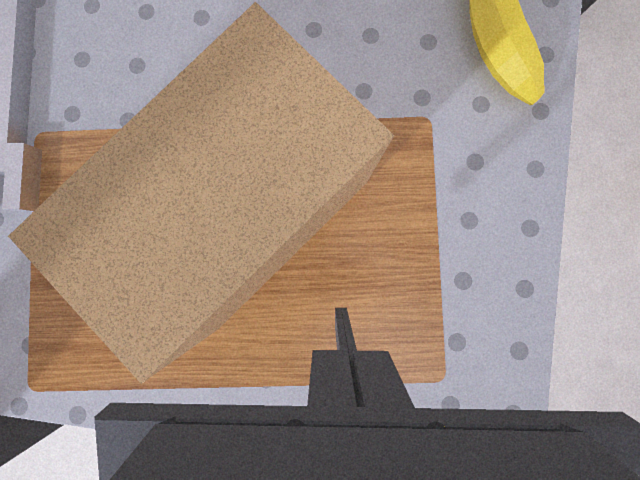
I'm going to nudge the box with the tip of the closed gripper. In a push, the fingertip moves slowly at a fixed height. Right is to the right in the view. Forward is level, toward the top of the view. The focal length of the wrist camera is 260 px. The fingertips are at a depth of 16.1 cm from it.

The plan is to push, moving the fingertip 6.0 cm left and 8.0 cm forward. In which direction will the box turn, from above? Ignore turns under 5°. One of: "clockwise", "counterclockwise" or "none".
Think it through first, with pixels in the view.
The push goes from [340, 316] to [246, 189].
In the view, it goes mostly up.
The center of mass is at [232, 203]. Projected to the push's height, it's at [225, 199].
The push's line passes right of the center of mass.
Pushing up, right of the center of mass, turns it counterclockwise.
Answer: counterclockwise

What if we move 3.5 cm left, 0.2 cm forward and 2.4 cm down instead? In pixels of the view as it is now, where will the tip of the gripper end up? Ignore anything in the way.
[289, 305]

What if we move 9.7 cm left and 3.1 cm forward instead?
[186, 265]

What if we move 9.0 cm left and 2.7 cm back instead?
[195, 360]

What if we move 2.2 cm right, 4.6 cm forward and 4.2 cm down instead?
[365, 244]
